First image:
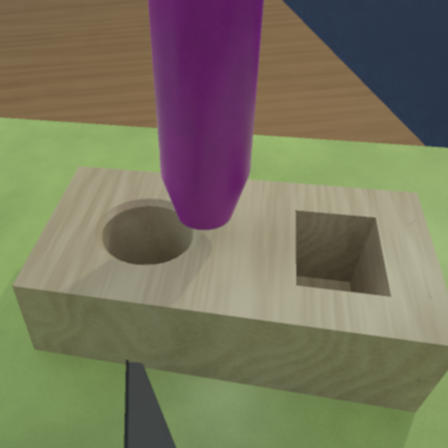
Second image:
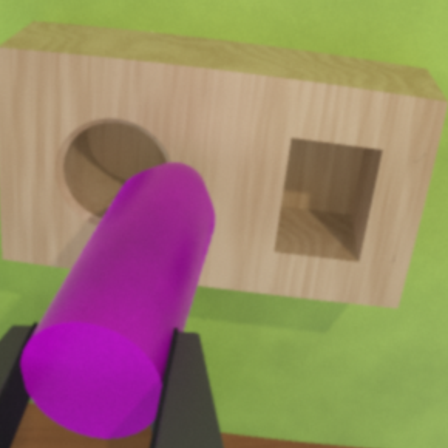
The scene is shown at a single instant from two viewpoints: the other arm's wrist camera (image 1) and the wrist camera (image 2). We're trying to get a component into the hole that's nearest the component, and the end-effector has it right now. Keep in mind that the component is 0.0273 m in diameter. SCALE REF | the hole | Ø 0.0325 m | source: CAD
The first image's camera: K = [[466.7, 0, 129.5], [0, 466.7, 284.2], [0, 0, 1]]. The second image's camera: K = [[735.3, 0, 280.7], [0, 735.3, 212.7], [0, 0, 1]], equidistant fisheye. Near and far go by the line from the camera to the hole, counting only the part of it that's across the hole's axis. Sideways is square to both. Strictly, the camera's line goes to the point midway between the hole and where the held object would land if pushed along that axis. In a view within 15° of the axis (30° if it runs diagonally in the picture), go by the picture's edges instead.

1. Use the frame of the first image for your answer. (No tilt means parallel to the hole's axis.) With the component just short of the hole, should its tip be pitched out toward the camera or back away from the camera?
Back away from the camera

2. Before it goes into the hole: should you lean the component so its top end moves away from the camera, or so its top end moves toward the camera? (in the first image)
toward

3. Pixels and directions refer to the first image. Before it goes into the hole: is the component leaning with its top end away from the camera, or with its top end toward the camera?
away

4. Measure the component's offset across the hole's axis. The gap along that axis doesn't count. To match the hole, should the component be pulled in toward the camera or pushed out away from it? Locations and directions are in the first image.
Pushed out

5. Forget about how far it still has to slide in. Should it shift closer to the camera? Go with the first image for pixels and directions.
No

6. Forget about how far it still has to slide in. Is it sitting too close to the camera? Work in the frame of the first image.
Yes

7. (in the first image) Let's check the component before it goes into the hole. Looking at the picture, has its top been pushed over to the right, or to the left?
Left

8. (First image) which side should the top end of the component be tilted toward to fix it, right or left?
right

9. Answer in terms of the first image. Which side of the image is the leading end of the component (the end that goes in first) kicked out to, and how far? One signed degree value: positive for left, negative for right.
-3°

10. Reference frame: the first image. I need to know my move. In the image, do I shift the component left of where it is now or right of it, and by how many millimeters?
Left of it, 19.6 mm

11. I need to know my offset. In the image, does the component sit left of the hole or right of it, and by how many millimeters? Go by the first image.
Right of it, 19.6 mm
